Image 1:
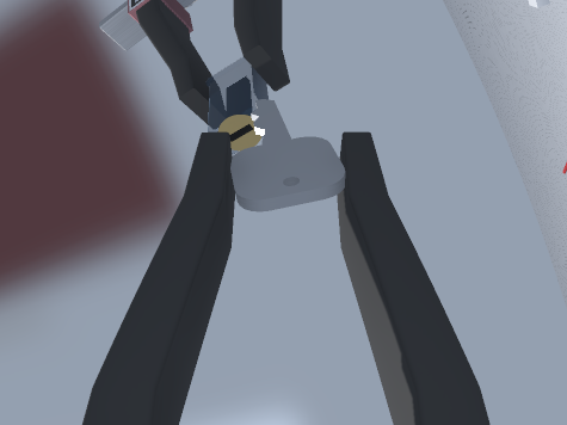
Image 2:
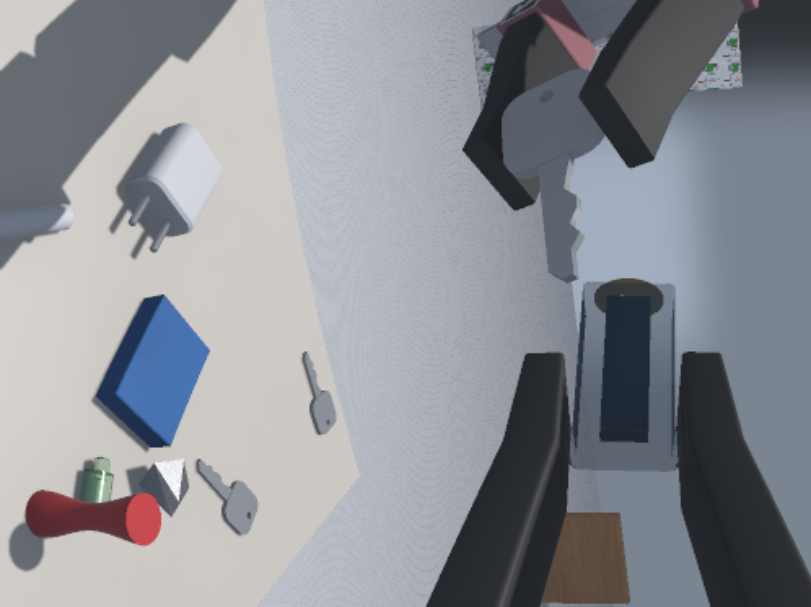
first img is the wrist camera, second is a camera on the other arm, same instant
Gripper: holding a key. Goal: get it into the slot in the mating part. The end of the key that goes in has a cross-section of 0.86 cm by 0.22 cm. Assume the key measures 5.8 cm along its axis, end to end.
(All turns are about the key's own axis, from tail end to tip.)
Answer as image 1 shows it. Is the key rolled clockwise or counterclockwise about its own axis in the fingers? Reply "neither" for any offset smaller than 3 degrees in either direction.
counterclockwise

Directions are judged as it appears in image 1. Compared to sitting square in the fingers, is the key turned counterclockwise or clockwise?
counterclockwise

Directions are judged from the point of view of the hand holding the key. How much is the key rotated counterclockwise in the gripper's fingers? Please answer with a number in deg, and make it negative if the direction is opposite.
7.2

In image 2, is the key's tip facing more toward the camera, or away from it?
toward
